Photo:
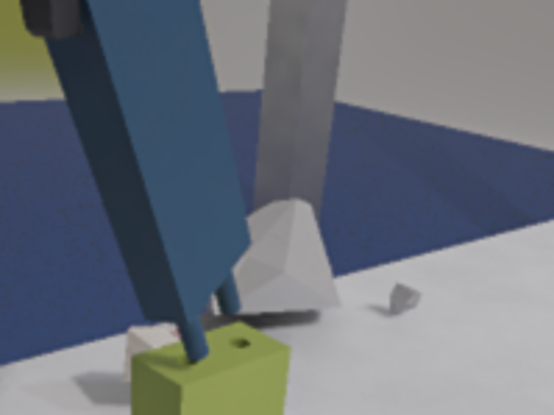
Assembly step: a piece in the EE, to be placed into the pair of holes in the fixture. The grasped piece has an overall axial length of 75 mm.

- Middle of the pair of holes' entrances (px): (213, 351)
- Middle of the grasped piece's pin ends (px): (215, 332)
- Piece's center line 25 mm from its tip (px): (187, 235)
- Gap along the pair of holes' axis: 6.1 mm
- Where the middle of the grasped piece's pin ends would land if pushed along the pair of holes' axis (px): (213, 356)
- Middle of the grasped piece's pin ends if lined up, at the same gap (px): (215, 327)
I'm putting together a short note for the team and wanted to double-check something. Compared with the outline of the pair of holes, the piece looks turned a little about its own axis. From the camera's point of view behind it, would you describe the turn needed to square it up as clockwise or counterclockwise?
Clockwise
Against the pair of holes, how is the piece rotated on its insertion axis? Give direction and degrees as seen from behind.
Anticlockwise 19°
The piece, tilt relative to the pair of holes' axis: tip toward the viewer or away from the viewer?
Away
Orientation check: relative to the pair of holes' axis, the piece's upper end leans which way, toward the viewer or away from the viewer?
Toward
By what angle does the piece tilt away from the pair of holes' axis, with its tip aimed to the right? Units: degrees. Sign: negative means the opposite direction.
16
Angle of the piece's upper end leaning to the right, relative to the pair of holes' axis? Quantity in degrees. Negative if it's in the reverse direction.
-16
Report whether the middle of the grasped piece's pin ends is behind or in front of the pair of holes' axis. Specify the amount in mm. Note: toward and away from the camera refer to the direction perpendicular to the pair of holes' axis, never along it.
3.0 mm in front
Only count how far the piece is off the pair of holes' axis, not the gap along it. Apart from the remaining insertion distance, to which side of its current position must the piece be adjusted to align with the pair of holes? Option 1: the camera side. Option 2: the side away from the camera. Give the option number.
2
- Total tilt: 21°
